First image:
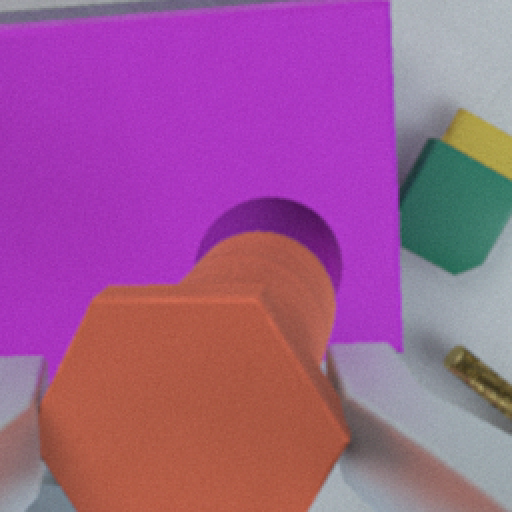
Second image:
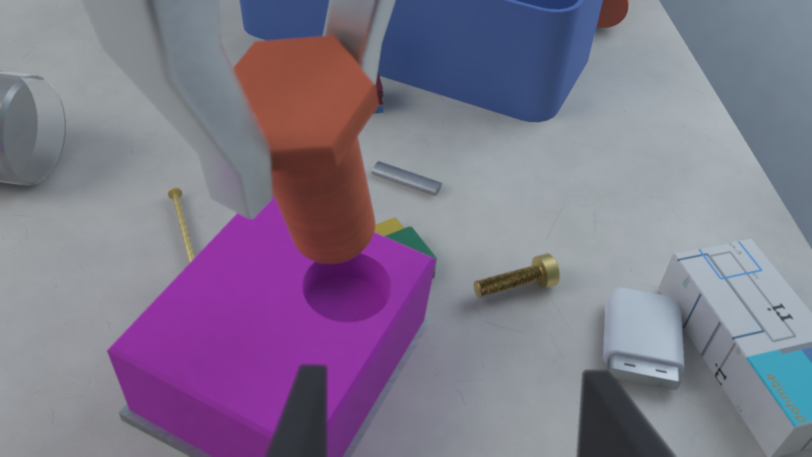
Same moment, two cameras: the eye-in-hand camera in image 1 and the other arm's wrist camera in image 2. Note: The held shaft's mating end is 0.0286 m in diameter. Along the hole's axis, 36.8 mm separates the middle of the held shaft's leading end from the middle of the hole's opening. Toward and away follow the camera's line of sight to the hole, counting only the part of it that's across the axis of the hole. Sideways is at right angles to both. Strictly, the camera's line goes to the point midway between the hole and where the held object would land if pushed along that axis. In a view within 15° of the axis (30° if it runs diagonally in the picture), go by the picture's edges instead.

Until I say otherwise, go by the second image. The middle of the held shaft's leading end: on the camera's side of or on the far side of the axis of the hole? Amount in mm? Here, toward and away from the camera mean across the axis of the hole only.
3.5 mm to the camera's side
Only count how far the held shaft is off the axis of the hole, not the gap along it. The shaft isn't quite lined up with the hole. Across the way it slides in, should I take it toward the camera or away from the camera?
away
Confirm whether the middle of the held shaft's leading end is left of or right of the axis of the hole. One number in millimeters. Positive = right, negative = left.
-5.9
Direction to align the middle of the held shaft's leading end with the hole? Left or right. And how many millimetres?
5.9 mm right
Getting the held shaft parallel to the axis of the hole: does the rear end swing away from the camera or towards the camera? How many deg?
12 degrees away
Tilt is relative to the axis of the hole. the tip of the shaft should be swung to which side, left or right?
left
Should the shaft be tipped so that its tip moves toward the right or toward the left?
Its tip should move toward the left.
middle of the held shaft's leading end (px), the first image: (260,304)
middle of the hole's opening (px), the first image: (268,270)
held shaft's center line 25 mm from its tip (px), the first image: (238,342)
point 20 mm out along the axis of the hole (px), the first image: (280,295)
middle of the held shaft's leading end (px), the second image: (333,226)
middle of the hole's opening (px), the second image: (347,285)
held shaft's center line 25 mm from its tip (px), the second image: (320,185)
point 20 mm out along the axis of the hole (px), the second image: (349,251)
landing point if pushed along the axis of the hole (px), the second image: (331,292)
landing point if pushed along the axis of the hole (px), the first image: (241,257)
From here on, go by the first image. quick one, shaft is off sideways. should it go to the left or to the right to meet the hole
to the right
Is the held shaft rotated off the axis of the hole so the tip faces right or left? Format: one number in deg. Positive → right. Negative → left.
13
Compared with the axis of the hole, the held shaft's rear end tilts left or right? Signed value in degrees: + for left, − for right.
13
